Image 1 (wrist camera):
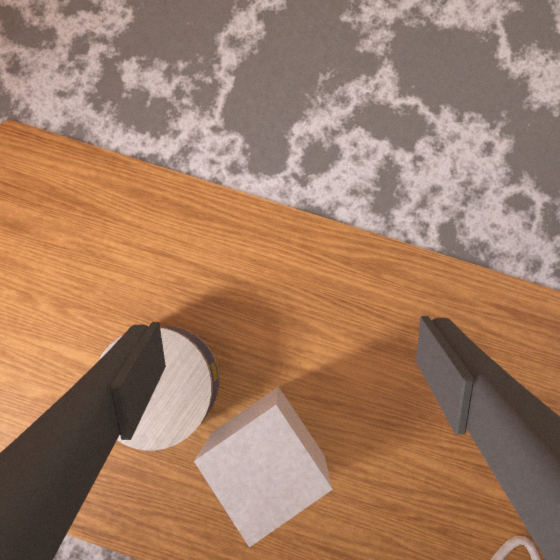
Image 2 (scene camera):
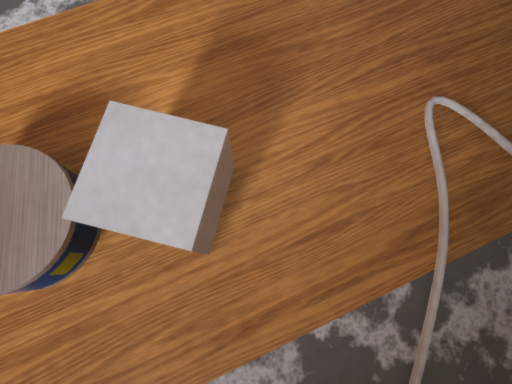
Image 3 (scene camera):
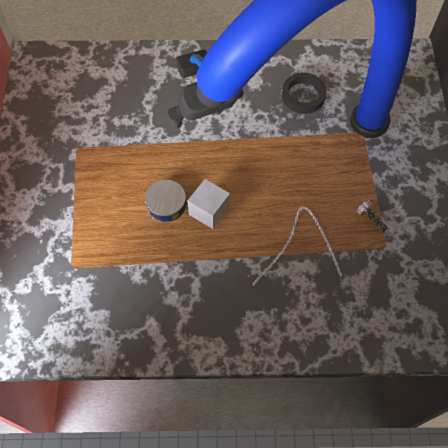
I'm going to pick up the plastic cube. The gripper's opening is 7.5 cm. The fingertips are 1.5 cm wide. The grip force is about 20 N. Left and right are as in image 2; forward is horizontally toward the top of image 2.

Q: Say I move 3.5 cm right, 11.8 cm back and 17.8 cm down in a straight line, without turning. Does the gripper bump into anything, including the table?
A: Yes
